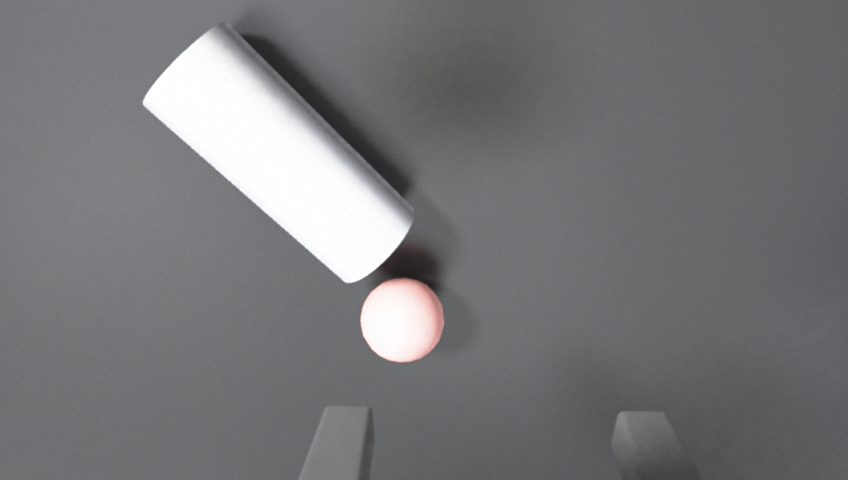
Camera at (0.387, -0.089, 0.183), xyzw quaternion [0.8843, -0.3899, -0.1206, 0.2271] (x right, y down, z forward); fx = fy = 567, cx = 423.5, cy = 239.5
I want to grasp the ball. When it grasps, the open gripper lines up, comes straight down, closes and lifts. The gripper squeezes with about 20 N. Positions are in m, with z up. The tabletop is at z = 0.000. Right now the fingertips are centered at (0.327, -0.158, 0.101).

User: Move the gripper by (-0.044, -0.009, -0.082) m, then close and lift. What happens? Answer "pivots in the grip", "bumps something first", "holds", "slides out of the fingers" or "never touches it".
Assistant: holds

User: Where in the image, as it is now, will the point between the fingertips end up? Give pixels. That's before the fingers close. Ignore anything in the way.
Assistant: (408, 322)

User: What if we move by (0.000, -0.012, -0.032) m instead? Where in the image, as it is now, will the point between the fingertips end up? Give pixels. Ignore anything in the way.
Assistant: (517, 353)

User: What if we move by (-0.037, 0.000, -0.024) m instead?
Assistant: (388, 426)

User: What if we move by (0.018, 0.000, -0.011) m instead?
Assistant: (550, 344)

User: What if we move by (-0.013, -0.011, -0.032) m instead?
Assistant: (478, 379)
